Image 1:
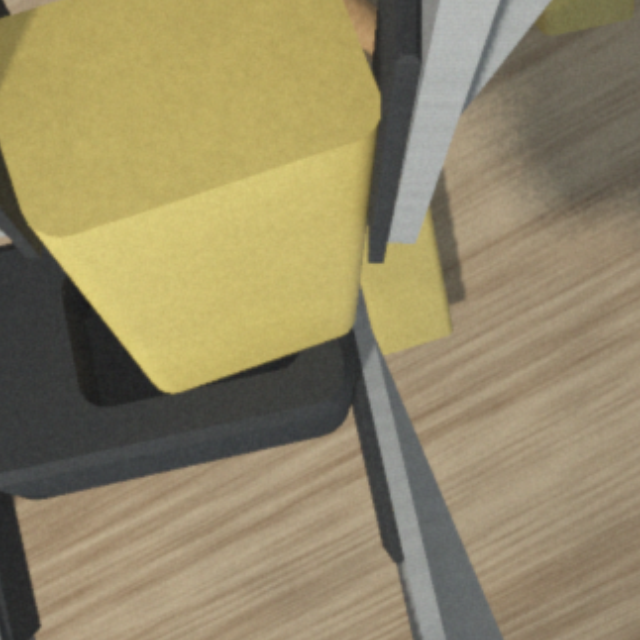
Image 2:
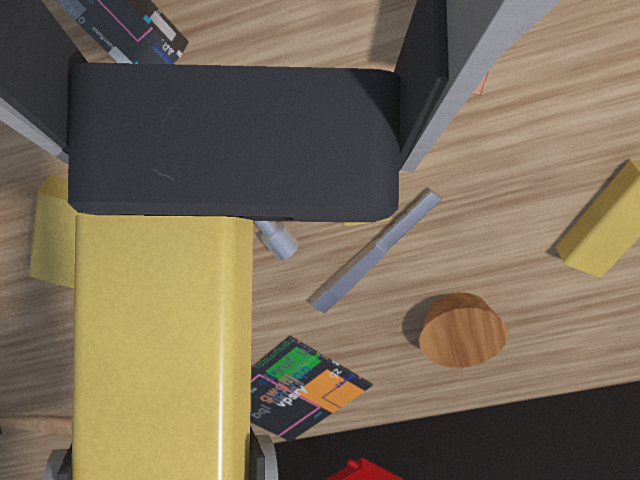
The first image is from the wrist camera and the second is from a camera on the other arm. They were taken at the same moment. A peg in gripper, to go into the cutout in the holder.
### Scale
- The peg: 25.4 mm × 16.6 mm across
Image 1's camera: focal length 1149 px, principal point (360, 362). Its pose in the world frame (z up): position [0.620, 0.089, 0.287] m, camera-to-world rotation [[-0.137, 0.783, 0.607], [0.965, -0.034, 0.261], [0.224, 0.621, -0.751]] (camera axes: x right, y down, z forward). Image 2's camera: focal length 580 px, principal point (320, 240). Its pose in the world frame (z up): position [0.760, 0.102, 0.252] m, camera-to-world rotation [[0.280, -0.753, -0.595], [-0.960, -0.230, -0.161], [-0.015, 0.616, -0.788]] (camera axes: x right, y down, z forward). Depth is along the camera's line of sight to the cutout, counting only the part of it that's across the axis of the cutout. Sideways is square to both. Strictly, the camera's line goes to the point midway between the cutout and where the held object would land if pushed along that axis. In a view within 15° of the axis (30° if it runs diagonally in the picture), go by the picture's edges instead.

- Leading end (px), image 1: (238, 299)
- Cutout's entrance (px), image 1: (181, 316)
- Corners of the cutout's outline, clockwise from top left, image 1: (56, 269), (275, 223), (307, 363), (83, 413)
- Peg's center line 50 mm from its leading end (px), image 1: (192, 134)
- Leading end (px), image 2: (169, 218)
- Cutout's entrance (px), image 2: (211, 217)
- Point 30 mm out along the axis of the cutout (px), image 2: (209, 401)
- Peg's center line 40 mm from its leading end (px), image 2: (165, 462)
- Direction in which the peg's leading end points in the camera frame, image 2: [0.01, -1.00, 0.00]
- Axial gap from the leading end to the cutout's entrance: 0.2 mm
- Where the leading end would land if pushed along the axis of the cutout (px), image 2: (169, 217)
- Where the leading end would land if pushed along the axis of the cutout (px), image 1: (238, 299)
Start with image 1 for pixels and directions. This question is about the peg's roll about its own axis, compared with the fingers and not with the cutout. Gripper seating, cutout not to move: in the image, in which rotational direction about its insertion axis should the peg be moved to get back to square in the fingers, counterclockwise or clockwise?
Clockwise
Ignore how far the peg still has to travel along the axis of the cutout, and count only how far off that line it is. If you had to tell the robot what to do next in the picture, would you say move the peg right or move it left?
I'd say move it left.
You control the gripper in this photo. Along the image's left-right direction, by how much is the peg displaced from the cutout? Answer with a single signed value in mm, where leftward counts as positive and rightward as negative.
-7.0 mm
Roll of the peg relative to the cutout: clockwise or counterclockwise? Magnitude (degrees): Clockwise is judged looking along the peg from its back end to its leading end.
Counterclockwise, 7.0 degrees
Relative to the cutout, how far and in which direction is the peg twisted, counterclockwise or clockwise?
It's twisted 7.0° counterclockwise.
